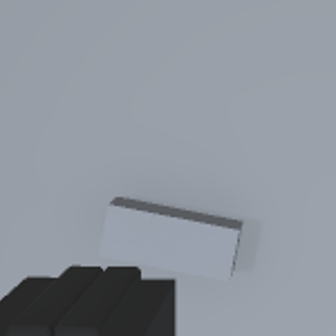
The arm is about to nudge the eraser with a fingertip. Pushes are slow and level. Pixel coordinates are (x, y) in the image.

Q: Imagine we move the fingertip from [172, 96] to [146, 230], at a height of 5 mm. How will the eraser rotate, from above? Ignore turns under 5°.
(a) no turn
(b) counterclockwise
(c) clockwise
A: b
